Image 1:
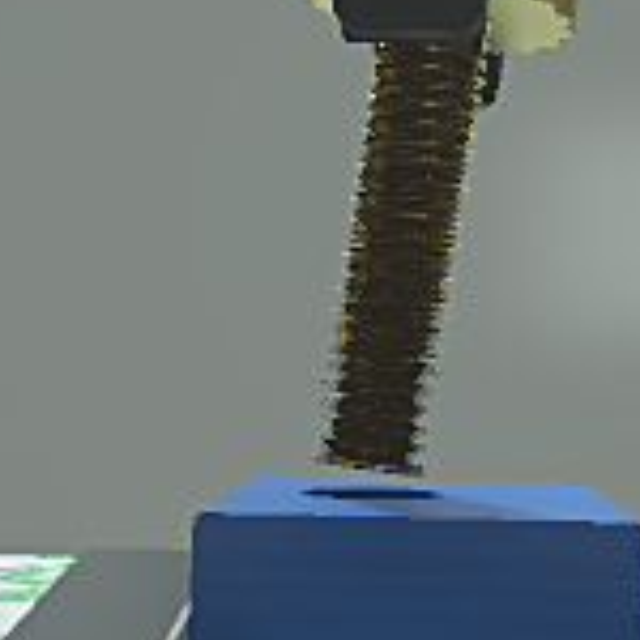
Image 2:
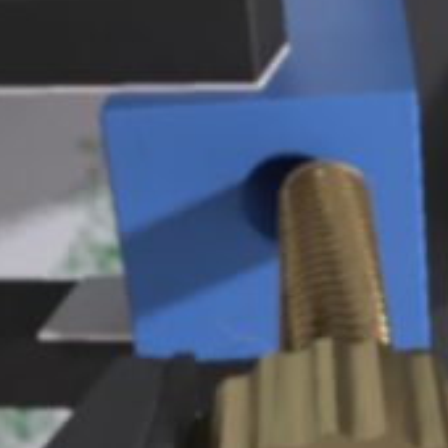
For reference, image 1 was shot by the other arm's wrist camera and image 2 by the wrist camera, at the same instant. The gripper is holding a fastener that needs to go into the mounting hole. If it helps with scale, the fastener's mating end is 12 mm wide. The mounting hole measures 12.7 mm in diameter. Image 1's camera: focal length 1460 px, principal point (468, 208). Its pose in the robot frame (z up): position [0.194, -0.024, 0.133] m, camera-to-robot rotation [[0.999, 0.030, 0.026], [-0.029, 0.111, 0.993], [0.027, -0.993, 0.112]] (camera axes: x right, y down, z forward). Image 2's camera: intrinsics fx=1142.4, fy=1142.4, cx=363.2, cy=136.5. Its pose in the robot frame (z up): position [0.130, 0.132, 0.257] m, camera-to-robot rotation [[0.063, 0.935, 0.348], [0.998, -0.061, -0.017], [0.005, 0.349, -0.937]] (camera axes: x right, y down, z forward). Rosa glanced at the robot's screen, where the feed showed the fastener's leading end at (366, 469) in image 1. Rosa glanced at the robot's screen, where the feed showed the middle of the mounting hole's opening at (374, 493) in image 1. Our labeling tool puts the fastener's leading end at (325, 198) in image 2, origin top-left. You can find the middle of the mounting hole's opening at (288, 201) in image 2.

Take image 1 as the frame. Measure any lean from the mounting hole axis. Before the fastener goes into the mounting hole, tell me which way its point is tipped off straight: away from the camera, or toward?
Toward
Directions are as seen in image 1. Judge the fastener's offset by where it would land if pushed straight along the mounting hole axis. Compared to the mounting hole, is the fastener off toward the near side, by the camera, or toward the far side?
Toward the far side, 5 mm.
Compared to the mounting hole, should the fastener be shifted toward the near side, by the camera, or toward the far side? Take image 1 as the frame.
Toward the near side, 5 mm.
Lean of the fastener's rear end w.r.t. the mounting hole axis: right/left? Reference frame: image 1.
Right
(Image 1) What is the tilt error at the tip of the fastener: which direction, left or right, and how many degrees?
Left, 7.1°
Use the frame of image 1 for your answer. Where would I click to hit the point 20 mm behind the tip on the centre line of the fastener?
(397, 273)
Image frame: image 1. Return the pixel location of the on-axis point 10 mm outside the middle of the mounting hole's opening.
(377, 389)
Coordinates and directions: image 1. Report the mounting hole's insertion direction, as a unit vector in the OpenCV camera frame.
[-0.03, 0.99, -0.11]
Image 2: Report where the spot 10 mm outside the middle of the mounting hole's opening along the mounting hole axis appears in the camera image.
(283, 234)
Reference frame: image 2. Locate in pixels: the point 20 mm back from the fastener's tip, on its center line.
(331, 288)
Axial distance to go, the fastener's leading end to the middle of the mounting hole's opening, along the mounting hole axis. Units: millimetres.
2 mm
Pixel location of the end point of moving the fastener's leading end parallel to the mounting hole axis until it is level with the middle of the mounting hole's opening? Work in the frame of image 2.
(325, 192)
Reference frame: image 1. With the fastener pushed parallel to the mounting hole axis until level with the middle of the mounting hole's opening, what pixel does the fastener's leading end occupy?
(366, 489)
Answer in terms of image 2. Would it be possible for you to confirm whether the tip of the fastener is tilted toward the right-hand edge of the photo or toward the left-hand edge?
It is tilted toward the left-hand edge.
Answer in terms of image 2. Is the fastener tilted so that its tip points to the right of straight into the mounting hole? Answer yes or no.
no
